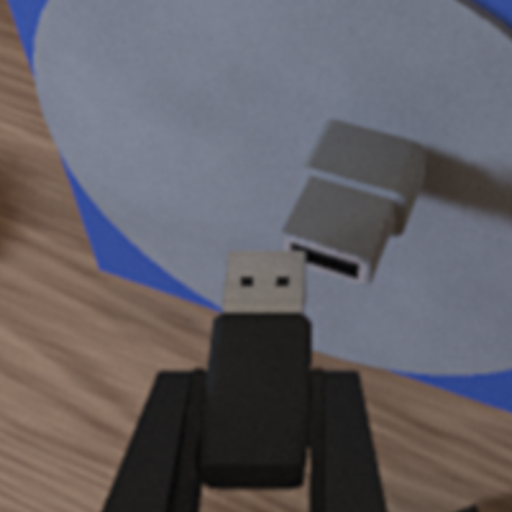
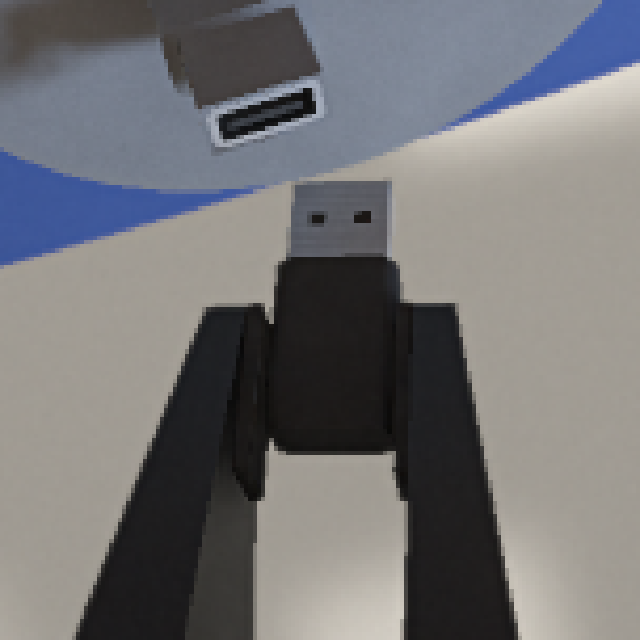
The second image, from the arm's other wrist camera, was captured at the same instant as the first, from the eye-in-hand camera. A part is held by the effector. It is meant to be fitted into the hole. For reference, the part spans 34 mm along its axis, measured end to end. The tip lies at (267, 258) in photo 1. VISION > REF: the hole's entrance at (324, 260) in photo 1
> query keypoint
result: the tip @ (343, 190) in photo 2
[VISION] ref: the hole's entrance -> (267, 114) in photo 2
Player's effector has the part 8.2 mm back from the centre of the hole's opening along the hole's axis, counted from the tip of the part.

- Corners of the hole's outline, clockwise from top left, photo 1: (289, 241), (359, 263), (358, 279), (290, 257)
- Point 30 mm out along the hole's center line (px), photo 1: (248, 425)
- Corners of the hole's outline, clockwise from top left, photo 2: (215, 115), (311, 86), (317, 112), (222, 141)
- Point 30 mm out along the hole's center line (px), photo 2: (342, 307)
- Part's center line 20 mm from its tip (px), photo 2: (336, 332)
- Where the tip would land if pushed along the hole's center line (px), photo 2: (323, 144)
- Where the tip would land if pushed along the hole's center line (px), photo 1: (288, 218)
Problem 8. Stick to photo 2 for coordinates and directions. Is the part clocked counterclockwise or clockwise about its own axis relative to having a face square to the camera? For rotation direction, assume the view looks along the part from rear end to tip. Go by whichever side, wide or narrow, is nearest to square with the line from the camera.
Counterclockwise
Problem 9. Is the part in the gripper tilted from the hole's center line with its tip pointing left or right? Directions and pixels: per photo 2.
Right
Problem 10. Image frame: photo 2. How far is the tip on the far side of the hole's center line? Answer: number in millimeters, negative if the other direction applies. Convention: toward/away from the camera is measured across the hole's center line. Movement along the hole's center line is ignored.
9.2
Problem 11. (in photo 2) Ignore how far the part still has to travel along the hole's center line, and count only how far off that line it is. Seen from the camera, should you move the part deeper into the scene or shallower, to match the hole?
Shallower
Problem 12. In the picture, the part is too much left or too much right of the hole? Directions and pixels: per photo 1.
Too much left
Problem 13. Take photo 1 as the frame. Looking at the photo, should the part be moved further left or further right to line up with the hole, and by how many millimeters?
Further right, 8.4 mm
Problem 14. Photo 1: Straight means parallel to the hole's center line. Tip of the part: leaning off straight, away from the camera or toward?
Away
